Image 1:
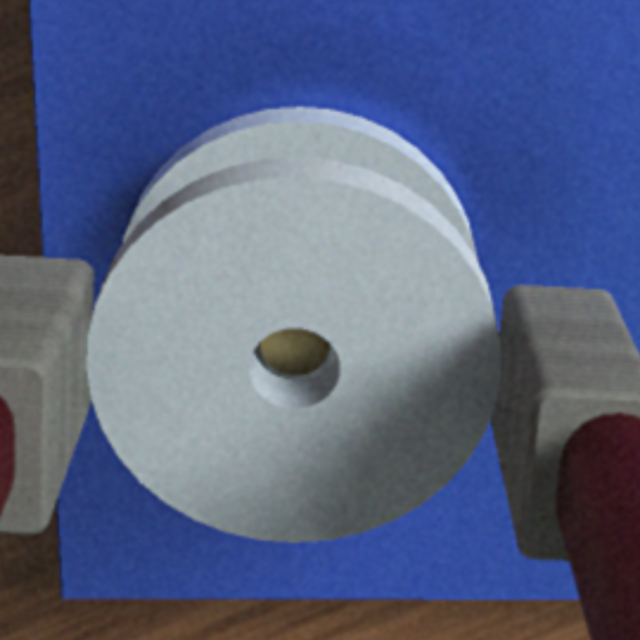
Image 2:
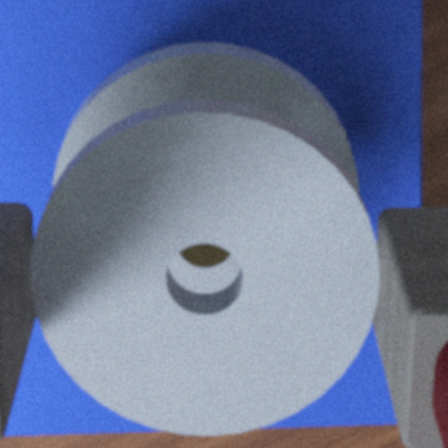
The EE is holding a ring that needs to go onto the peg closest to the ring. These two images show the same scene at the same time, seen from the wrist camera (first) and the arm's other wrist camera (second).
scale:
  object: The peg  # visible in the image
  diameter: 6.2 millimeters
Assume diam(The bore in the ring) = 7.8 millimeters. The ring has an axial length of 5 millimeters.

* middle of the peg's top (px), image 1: [295, 344]
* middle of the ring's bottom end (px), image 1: [296, 341]
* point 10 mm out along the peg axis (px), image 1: [292, 400]
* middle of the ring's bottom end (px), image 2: [204, 259]
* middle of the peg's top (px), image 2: [205, 241]
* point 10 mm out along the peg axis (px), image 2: [204, 287]
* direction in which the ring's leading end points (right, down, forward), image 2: [0.02, -0.22, 0.98]
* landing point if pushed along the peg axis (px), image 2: [204, 251]
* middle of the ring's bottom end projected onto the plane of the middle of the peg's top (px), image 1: [296, 332]
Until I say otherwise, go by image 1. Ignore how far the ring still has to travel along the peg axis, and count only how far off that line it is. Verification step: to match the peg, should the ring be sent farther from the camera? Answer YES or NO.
YES
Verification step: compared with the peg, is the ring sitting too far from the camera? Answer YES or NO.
NO
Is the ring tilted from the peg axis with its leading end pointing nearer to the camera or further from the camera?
nearer
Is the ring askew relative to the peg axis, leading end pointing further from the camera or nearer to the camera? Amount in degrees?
2° nearer
